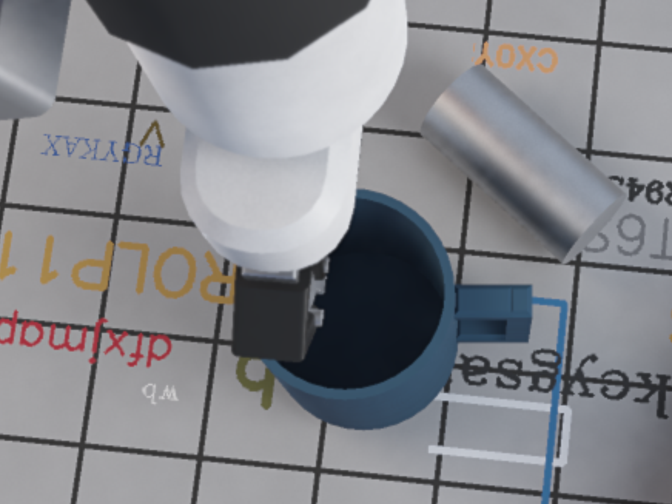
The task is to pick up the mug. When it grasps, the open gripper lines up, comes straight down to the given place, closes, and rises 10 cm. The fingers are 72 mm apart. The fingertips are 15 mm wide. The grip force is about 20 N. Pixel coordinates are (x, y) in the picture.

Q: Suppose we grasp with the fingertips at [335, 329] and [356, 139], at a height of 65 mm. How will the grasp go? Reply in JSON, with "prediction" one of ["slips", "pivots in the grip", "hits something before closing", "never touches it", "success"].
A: {"prediction": "success"}
